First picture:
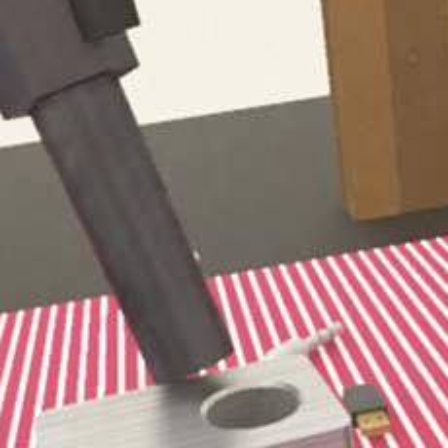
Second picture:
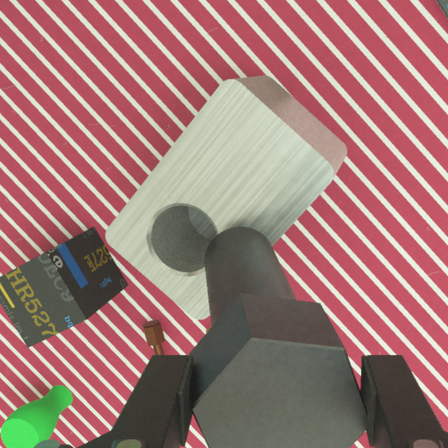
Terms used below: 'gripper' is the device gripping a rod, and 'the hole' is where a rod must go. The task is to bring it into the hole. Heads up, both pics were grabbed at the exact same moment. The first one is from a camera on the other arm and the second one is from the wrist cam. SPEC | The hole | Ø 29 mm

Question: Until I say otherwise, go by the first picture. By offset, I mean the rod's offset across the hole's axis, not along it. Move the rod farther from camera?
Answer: No

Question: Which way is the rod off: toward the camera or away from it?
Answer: Away from the camera, 22 mm.

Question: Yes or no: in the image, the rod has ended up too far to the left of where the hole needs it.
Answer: Yes

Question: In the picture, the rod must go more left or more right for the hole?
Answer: More right

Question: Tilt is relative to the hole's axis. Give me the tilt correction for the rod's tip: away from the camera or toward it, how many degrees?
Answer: Away from the camera, 13.5°

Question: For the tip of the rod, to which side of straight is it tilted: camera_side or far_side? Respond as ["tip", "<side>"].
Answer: ["tip", "camera_side"]

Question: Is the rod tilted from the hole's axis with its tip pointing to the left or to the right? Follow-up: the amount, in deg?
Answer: right, 13.1°
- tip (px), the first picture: (194, 365)
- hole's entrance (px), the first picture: (251, 404)
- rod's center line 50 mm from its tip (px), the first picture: (128, 216)
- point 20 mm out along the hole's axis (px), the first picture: (241, 344)
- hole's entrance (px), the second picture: (182, 240)
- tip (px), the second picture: (239, 260)
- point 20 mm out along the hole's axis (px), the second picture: (166, 254)
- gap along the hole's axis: 6 mm
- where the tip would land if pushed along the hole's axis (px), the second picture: (243, 256)
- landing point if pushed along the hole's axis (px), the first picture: (198, 383)
